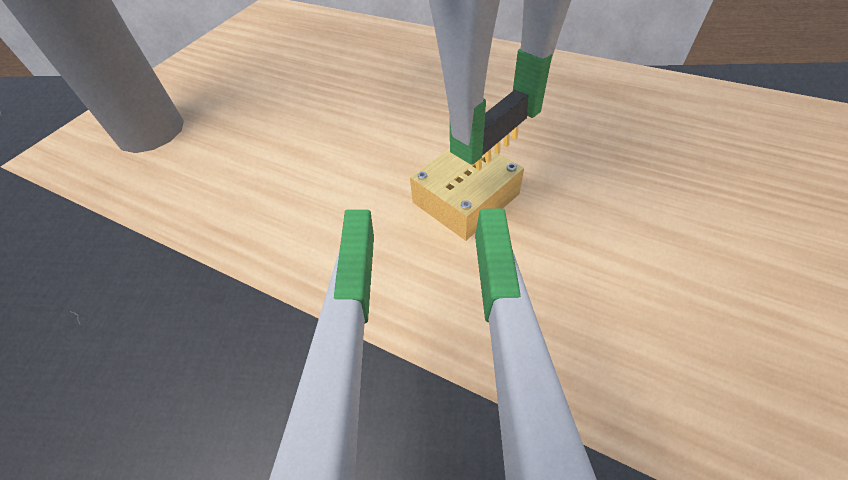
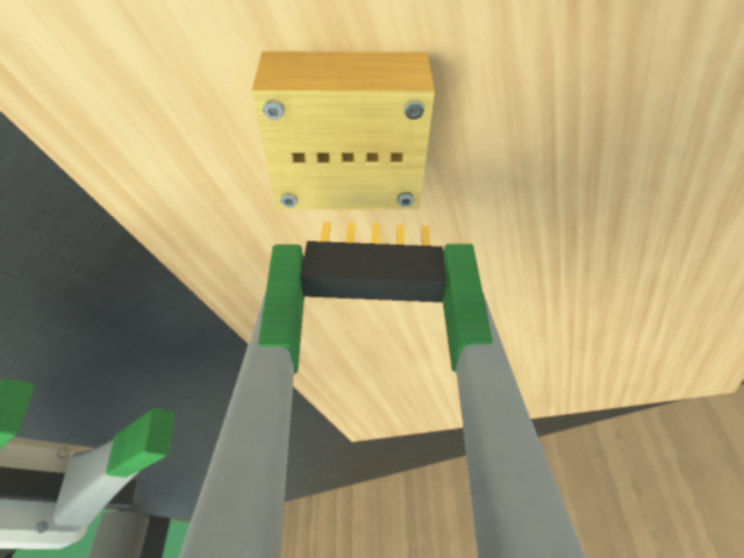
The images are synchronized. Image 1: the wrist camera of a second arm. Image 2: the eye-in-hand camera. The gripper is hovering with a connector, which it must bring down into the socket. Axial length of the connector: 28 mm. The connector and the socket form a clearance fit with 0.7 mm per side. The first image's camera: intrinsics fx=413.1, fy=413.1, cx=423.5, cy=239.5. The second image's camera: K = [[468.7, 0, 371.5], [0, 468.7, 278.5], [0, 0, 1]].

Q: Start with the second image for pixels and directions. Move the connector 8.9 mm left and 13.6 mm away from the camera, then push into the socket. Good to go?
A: No. That move goes the wrong way. Swing the connector's back end 4° right and 4° away from the camera, pivoting on its leading end. Shift the connector 8.9 mm left and 13.6 mm towards the camera. Then slide it straight in.

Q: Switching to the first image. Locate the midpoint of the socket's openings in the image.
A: [468, 172]

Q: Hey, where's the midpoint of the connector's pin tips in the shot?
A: [497, 152]

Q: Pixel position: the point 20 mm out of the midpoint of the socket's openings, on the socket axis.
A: [469, 146]

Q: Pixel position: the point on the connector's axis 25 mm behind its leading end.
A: [496, 115]

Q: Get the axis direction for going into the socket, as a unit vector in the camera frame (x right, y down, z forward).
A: [0.06, 0.60, 0.80]

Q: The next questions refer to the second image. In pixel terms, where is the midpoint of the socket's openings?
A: [348, 158]

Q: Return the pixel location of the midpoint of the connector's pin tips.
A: [375, 226]

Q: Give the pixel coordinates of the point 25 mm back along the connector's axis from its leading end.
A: [372, 283]

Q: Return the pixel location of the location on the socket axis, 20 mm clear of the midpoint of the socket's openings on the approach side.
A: [347, 200]

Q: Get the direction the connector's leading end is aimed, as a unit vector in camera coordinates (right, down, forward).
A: [0.04, -0.74, 0.67]

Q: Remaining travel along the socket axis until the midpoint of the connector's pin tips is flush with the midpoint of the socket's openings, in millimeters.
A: 17.5 mm

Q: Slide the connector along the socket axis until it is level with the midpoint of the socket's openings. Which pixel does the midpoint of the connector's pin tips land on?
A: [374, 190]

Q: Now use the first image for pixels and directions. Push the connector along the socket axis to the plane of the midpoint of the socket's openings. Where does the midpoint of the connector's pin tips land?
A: [495, 175]
